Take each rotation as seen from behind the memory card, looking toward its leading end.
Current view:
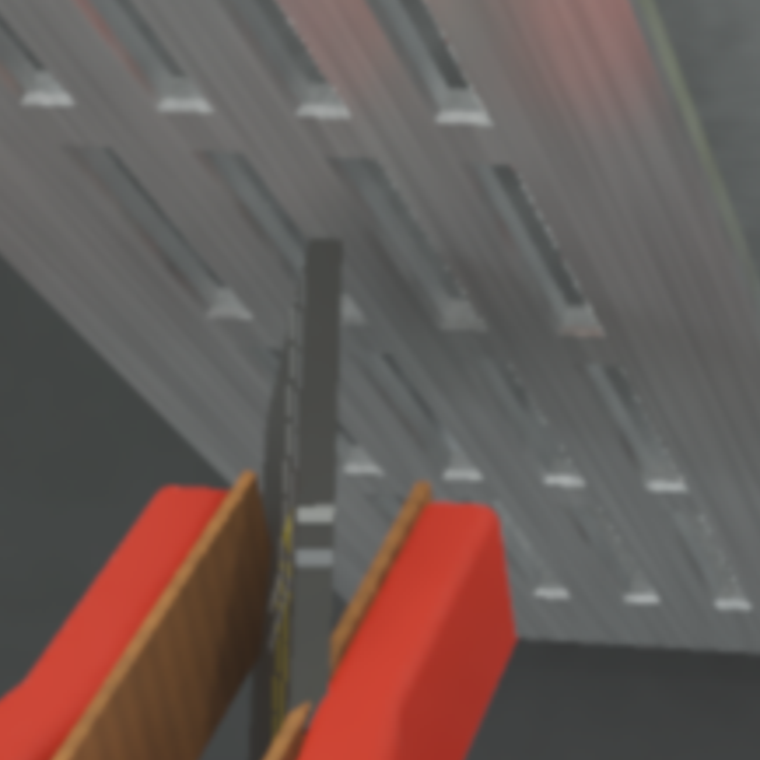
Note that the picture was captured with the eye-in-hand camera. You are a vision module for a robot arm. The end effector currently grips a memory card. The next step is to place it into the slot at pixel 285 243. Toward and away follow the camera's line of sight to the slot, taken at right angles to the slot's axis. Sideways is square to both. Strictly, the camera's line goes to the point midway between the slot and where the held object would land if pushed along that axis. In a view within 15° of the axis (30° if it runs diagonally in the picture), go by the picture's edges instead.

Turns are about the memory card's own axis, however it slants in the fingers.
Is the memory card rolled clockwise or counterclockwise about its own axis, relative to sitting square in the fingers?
clockwise
